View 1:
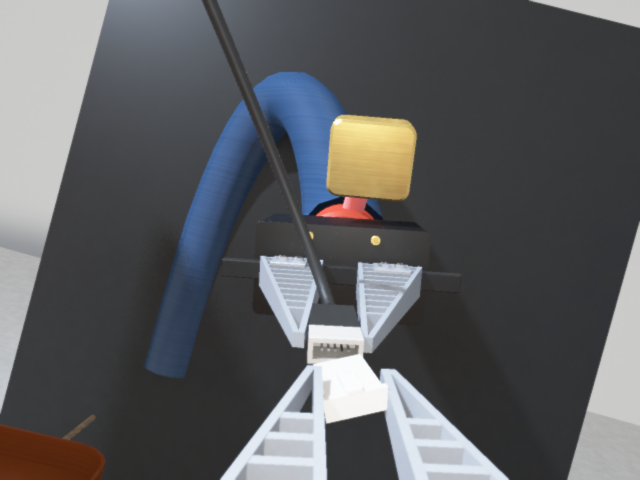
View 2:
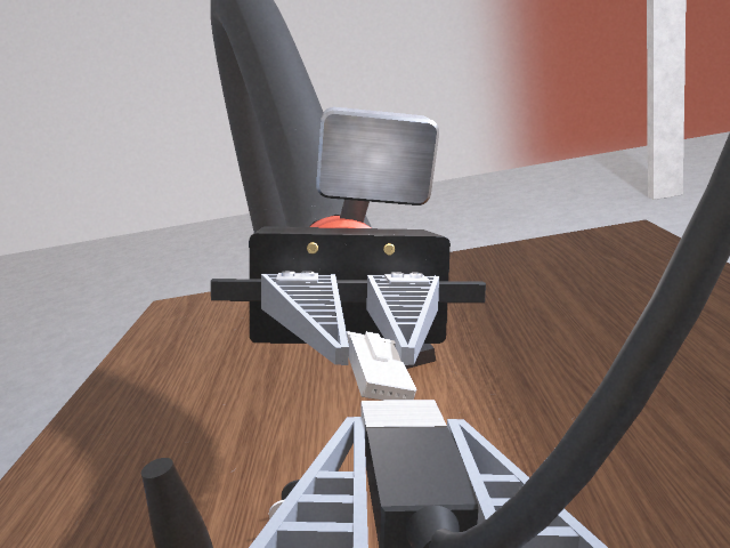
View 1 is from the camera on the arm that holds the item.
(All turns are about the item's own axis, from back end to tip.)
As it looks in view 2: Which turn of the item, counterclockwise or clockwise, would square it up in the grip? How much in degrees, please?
counterclockwise, 13.8 degrees
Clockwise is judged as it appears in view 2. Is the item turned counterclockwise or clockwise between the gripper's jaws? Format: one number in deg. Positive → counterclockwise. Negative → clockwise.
-13.8
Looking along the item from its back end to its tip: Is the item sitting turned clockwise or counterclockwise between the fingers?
counterclockwise
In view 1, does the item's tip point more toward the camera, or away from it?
away
